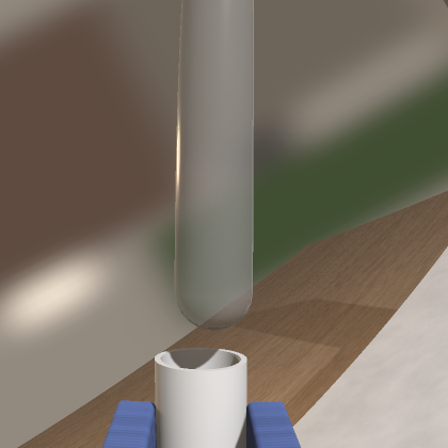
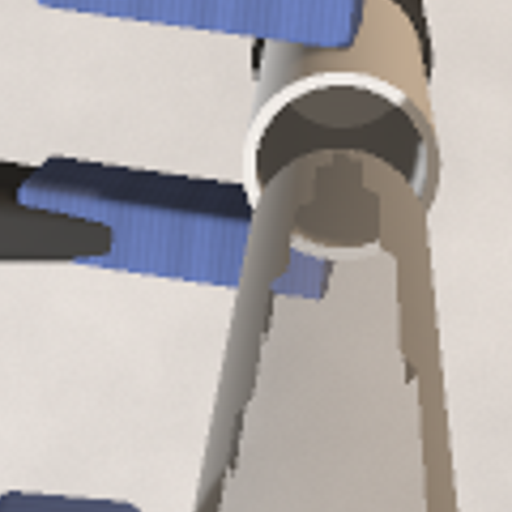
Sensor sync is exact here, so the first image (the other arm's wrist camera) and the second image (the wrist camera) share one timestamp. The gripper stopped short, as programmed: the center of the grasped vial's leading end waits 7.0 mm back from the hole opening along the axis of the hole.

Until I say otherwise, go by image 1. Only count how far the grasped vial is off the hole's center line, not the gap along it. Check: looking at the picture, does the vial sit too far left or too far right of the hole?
Too far right
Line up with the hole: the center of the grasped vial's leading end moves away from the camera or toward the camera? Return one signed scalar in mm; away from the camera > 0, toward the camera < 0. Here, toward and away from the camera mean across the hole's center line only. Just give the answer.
-0.2
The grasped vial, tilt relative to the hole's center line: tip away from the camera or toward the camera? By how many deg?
Away, 0.7°
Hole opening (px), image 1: (200, 358)
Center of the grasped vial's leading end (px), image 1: (213, 328)
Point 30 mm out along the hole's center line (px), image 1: (201, 228)
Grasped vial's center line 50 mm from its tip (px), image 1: (215, 110)
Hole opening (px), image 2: (341, 167)
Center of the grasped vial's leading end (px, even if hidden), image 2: (340, 212)
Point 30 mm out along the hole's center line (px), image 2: (341, 251)
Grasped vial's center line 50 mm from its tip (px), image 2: (332, 383)
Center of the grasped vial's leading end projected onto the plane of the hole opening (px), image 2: (340, 193)
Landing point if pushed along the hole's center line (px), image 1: (213, 358)
